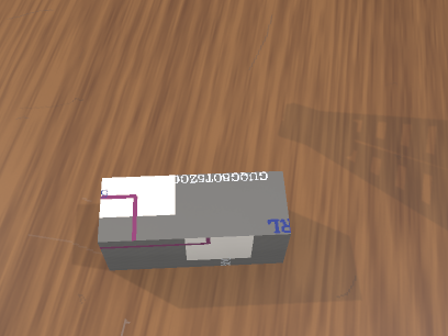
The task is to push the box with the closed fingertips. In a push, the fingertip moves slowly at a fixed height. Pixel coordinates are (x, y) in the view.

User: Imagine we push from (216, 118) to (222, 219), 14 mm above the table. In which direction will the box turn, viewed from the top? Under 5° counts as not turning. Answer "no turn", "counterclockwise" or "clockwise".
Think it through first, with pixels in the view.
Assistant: In the view, it goes mostly down.
The center of mass is at (194, 221).
The push's line passes right of the center of mass.
Pushing down, right of the center of mass, turns it clockwise.
Answer: clockwise
